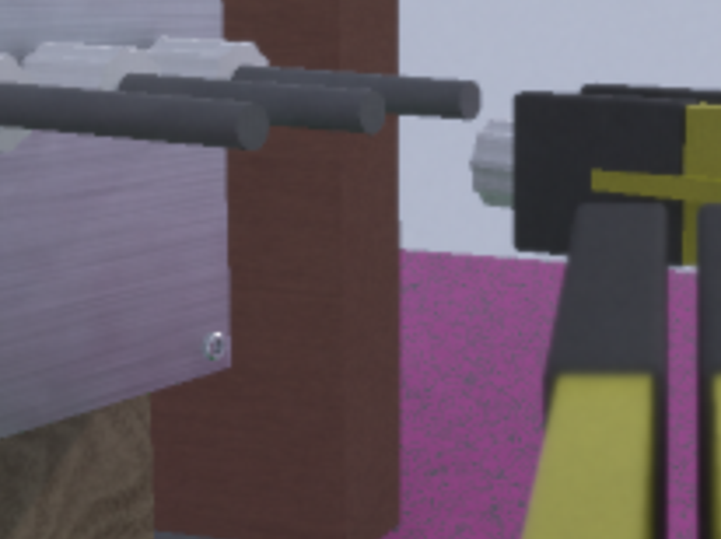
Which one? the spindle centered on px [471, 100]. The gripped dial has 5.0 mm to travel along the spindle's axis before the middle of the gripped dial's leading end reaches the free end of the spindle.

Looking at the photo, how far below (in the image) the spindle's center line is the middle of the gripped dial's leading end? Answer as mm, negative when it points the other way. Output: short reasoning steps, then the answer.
Leading end at (495, 161), spindle at (471, 100)
Gap along the axis ≈ 5.0 mm
Pushed straight on, it lands at (470, 158)
Its miss has a component of 58.2 px toward the bottom of the picture
Scale that way ≈ 5.93 px/mm
Offset = 58.2 / 5.93 = 9.8 mm
So: 9.8
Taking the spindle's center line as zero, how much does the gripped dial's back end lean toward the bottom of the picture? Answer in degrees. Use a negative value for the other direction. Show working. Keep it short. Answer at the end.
Leading end at (495, 161)
10 mm back along its center line: (545, 168)
If it were straight, that would be at (547, 166)
The difference has a component of 2.3 px toward the bottom of the picture
At about 6.04 px/mm, that's 2.3 / 6.04 = 0.4 mm
Its back end leans asin(0.4 / 10) = 2° that way, so its leading end points toward the top of the picture
So: 2
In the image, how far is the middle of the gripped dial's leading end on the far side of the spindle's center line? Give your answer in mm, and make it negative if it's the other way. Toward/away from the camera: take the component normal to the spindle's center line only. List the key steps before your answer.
Leading end at (495, 161), spindle at (471, 100)
Gap along the axis ≈ 5.0 mm
Pushed straight on, it lands at (470, 158)
Its miss has a component of 4.0 px to the far side
Scale that way ≈ 3.23 px/mm
Offset = 4.0 / 3.23 = 1.2 mm
So: 1.2
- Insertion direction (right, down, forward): [-0.90, -0.11, 0.42]
